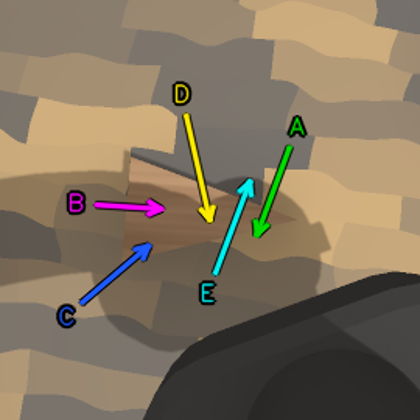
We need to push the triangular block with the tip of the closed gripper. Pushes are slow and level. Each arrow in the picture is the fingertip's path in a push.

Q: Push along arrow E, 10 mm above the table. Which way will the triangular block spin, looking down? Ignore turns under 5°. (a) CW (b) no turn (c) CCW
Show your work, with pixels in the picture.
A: The push goes from (215, 273) to (249, 181).
In the picture, it goes mostly up.
The center of mass is at (187, 212).
The push's line passes right of the center of mass.
Pushing up, right of the center of mass, turns it counterclockwise.
Answer: c
